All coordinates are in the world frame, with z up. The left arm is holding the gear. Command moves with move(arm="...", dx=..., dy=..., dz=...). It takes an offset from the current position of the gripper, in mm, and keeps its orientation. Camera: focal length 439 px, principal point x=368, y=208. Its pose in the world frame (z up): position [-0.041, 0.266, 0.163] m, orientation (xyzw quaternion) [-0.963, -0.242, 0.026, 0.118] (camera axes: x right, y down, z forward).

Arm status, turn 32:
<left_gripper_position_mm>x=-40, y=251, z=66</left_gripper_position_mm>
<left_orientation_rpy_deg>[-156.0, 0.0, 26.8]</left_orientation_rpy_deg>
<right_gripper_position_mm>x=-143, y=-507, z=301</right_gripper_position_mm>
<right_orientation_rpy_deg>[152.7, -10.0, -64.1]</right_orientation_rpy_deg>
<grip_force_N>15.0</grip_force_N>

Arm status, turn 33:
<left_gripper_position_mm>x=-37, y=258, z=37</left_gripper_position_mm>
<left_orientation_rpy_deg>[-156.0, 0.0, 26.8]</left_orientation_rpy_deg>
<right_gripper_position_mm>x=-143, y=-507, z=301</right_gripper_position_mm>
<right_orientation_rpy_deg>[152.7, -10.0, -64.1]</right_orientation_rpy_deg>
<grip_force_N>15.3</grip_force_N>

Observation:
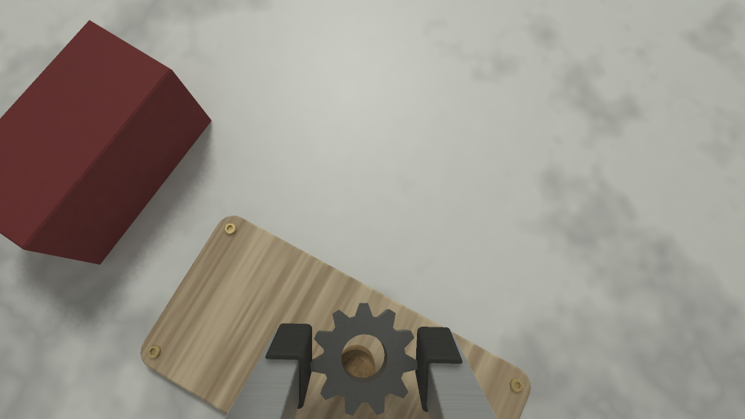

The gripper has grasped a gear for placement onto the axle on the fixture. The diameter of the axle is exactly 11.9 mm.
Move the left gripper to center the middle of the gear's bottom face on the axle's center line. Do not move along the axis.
move(arm="left", dx=0, dy=-5, dz=0)
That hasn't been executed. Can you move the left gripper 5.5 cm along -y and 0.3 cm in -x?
move(arm="left", dx=-3, dy=-55, dz=0)
